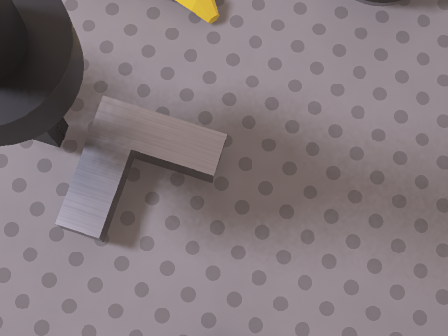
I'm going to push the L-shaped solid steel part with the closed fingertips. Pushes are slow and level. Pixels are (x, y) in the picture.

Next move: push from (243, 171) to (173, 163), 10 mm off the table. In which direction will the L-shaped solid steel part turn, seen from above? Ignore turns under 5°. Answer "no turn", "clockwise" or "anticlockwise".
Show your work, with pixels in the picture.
In the picture, it goes mostly left.
The center of mass is at (133, 160).
The push's line passes through the center of mass.
Pushing left, through the center of mass, slides it with almost no turn.
Answer: no turn
